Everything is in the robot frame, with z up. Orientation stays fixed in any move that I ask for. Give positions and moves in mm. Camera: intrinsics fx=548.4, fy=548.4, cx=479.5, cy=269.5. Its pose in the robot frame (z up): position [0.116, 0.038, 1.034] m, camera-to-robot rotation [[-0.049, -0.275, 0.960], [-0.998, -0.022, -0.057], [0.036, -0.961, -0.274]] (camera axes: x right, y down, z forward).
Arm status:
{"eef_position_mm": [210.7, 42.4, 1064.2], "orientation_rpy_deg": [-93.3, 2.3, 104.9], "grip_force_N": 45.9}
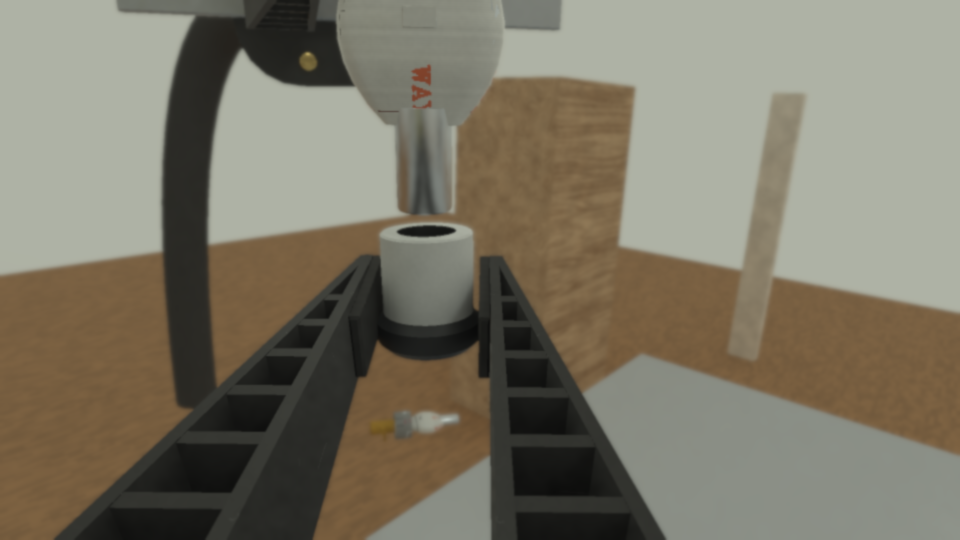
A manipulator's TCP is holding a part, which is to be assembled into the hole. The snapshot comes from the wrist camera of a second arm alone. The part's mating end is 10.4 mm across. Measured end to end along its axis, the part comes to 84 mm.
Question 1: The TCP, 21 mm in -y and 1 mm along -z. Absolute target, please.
[210.7, 21.4, 1063.2]
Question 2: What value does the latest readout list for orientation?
[-93.3, 2.3, 104.9]
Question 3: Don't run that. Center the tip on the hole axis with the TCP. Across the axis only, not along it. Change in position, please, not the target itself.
[4.1, 0.0, 0.0]
